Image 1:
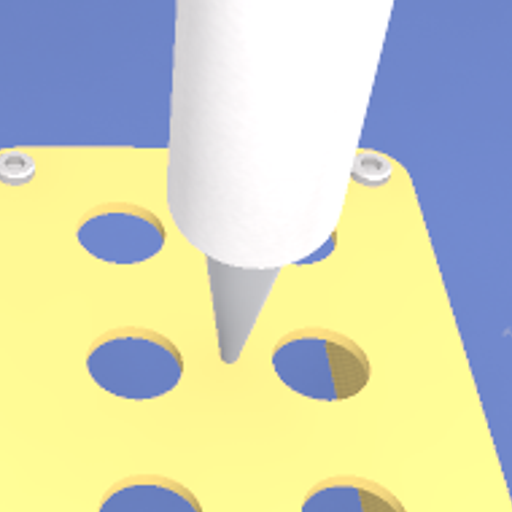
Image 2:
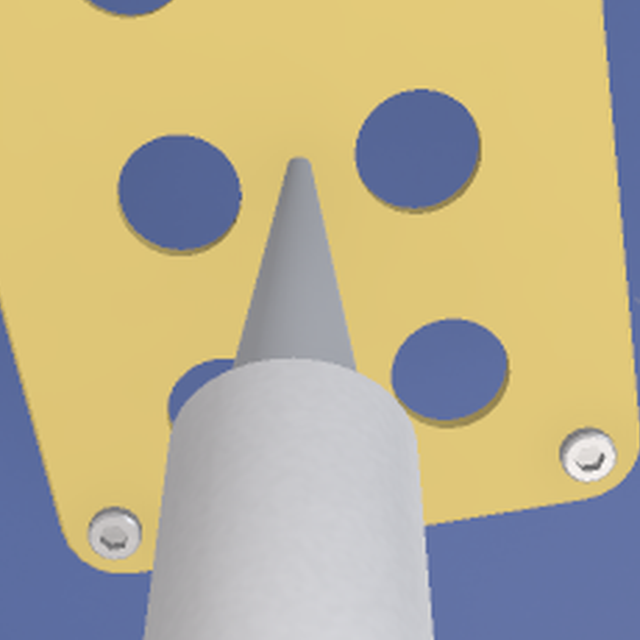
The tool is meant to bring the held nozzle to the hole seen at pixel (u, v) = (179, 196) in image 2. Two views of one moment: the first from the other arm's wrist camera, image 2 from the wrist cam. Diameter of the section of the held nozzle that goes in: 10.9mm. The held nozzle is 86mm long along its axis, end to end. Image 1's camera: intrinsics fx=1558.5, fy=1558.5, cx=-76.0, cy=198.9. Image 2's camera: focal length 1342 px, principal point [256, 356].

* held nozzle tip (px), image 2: [299, 167]
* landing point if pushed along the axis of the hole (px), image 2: [299, 165]
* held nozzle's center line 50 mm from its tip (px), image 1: [263, 126]
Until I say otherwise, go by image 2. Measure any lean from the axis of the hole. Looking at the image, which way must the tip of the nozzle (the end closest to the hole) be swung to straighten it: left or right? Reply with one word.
left
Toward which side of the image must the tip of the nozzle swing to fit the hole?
Left
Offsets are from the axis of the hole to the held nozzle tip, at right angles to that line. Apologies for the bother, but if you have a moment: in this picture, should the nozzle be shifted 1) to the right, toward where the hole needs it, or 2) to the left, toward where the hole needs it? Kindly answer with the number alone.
2
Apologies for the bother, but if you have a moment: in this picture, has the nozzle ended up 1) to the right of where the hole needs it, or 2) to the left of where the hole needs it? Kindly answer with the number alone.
1
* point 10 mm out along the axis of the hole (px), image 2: [172, 227]
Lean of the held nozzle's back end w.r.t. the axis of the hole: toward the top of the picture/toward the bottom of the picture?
down
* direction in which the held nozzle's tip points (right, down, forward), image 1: [0.10, 0.51, 0.86]
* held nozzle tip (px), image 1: [229, 355]
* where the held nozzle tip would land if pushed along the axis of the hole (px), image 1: [228, 357]
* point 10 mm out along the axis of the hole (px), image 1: [141, 305]
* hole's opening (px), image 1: [134, 362]
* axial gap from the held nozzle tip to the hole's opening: 0.5 mm
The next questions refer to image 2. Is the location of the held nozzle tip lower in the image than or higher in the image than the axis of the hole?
higher
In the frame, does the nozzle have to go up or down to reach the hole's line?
It has to go down in the frame.
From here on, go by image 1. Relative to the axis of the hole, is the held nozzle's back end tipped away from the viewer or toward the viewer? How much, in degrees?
toward, 17.0 degrees
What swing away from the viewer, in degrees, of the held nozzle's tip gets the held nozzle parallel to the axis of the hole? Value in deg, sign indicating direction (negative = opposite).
-17.0
